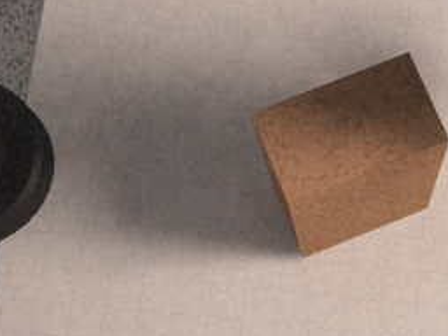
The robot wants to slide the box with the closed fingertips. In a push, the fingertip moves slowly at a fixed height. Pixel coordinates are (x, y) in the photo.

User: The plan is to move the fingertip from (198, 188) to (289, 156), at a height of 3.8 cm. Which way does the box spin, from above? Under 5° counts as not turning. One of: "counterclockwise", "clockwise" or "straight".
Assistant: clockwise
